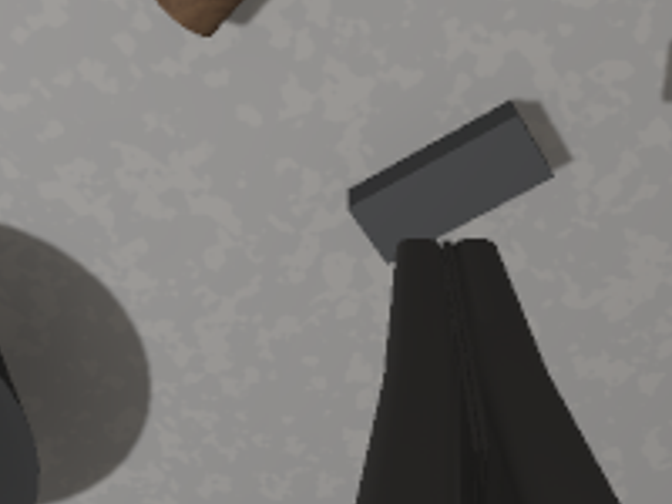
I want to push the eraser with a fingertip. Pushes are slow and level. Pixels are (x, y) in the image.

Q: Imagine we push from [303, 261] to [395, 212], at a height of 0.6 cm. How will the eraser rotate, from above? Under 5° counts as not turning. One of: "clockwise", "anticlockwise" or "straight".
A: straight
